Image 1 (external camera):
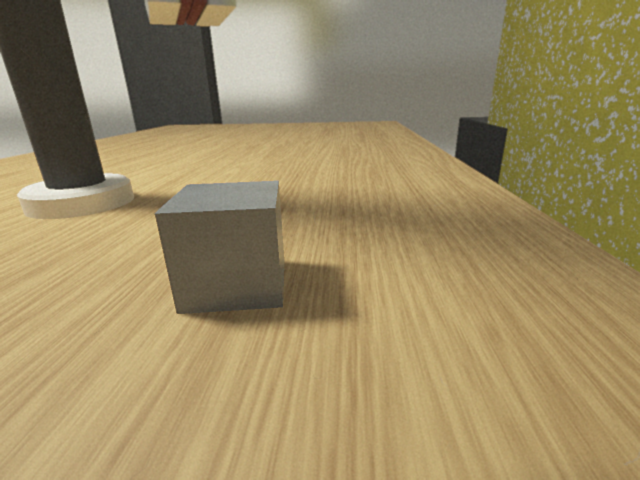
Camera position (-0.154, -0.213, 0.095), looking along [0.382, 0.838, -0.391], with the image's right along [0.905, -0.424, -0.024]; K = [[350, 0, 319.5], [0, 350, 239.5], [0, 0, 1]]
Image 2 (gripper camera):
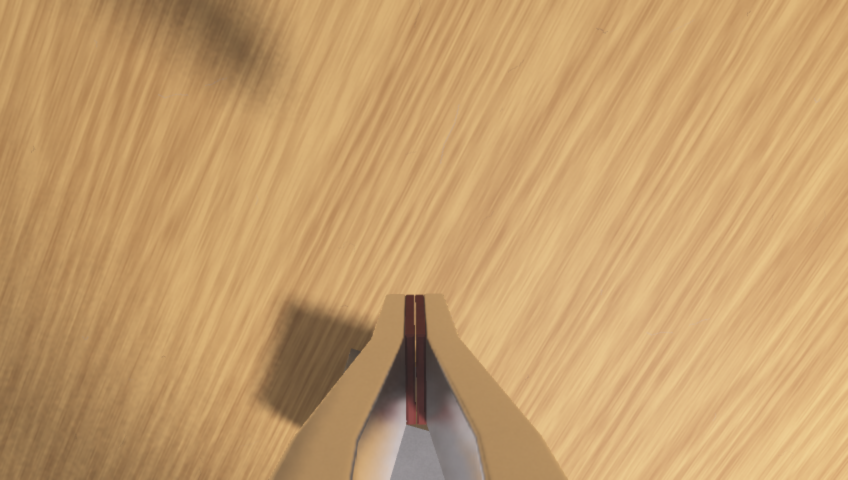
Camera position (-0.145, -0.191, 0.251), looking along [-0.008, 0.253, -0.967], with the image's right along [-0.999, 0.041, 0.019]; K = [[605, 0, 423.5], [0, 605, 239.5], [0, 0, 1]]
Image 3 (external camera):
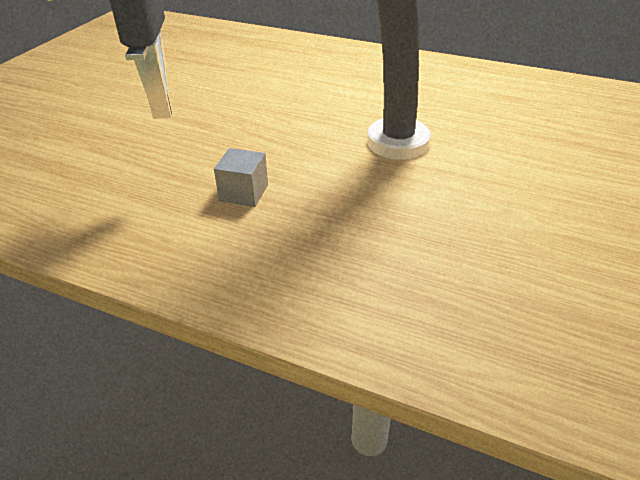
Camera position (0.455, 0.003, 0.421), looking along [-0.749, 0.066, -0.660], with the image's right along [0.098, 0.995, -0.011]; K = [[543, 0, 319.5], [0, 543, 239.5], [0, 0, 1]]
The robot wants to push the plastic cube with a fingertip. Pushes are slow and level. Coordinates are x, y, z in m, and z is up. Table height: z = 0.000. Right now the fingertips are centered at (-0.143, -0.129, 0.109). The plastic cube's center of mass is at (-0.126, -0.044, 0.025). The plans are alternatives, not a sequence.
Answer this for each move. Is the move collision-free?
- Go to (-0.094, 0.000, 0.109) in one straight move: Yes
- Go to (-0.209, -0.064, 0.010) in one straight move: Yes
